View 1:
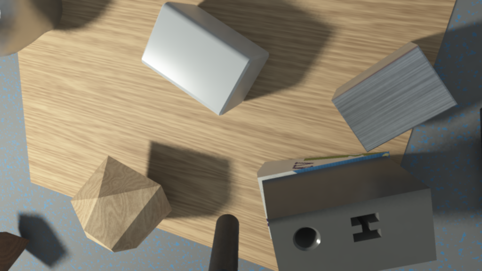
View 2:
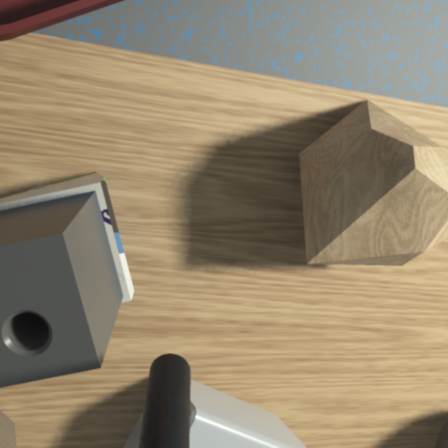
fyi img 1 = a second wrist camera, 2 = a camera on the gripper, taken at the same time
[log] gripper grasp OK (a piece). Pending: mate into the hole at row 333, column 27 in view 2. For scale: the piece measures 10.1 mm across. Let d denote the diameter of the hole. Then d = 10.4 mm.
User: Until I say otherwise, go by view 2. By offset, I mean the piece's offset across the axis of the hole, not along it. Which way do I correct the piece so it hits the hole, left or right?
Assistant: left
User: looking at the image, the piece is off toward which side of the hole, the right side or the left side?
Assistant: the right side
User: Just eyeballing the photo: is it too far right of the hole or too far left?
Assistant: It's too far right.
